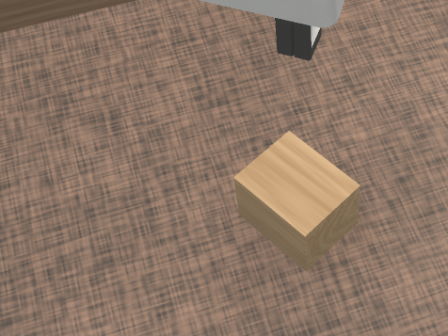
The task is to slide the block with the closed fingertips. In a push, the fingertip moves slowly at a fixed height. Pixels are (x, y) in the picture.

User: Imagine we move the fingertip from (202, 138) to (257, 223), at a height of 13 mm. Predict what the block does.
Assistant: It slides, and turns counterclockwise by about 40° (seen from above).
